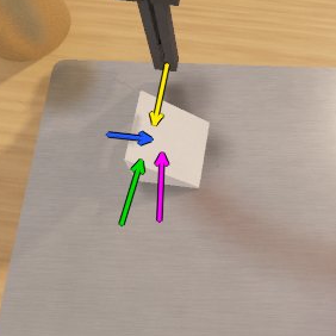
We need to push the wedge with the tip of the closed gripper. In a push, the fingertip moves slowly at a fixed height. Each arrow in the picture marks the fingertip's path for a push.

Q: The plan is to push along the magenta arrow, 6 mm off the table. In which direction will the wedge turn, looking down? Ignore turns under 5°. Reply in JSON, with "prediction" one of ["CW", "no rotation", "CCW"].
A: {"prediction": "no rotation"}
